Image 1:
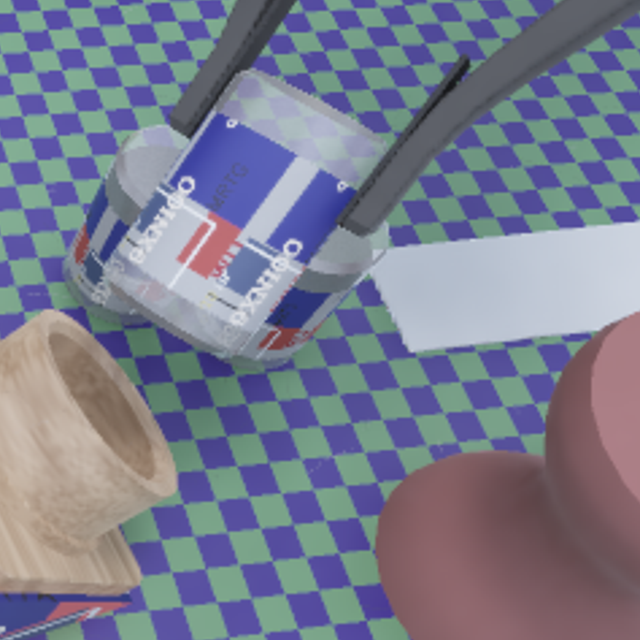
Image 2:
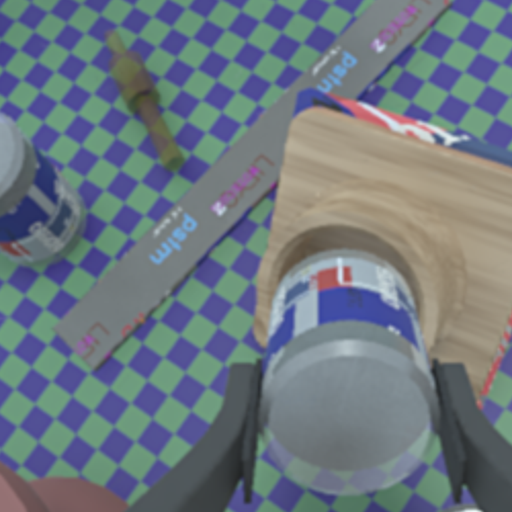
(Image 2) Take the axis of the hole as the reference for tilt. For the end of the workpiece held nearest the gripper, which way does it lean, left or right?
right

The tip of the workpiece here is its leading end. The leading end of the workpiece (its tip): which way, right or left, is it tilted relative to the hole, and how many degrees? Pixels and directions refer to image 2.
Left, 21°

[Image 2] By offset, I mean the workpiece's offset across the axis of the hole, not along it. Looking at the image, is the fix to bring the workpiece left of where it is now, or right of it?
The fix is to bring it left.

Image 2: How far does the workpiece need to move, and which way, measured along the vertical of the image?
7.8 mm toward the bottom

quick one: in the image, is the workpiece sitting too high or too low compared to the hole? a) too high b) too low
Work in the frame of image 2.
a

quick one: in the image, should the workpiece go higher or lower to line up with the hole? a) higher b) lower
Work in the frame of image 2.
b
